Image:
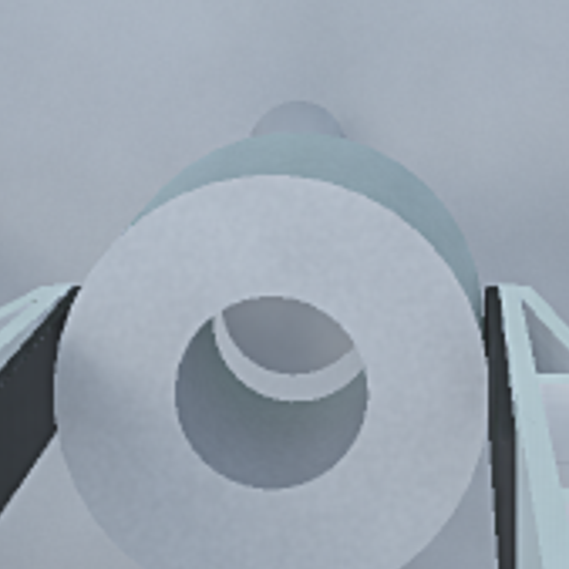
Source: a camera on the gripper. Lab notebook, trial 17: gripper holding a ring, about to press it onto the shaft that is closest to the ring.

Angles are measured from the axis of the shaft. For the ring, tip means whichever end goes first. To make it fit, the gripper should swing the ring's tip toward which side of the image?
Left

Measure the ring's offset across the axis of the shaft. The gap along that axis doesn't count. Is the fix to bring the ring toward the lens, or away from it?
Away from the lens, 1 mm.

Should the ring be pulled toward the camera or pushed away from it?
pushed
